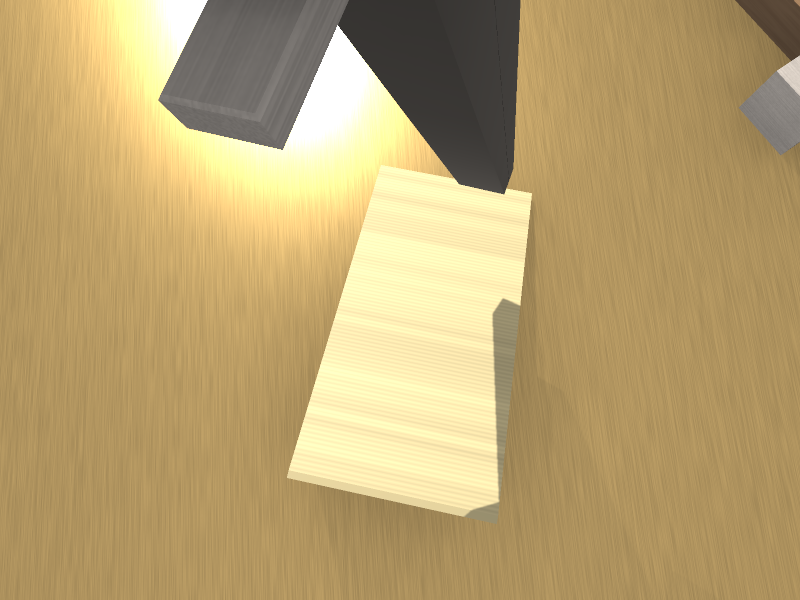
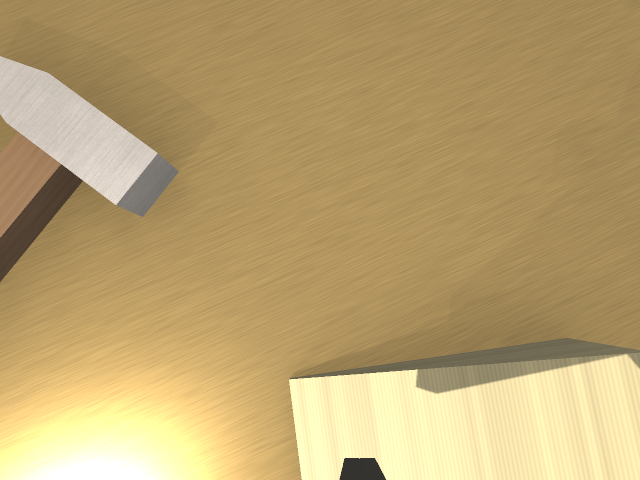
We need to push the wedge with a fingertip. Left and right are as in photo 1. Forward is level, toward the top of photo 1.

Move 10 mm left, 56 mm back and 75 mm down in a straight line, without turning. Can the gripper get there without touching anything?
No
